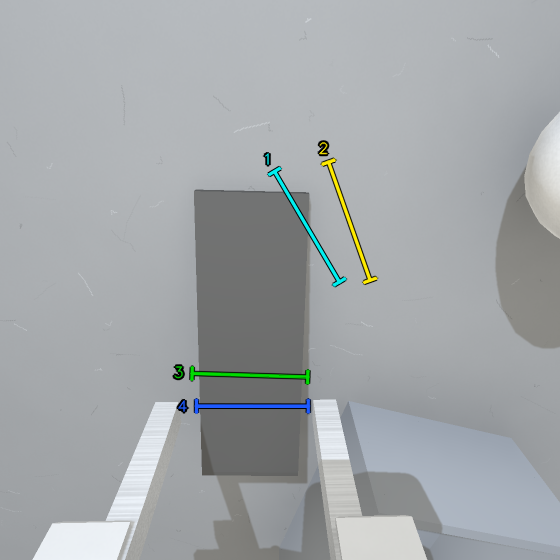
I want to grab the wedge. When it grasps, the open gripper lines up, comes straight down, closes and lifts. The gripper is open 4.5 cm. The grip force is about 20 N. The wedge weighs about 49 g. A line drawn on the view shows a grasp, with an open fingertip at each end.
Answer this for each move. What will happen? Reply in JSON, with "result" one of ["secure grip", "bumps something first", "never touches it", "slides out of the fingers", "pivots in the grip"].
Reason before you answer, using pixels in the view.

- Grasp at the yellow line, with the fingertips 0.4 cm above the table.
Open fingertips: (328, 162) and (370, 280)
Way in: clear.
Between the pads: nothing. They close 0.7 cm to the side of it.
Answer: {"result": "never touches it"}
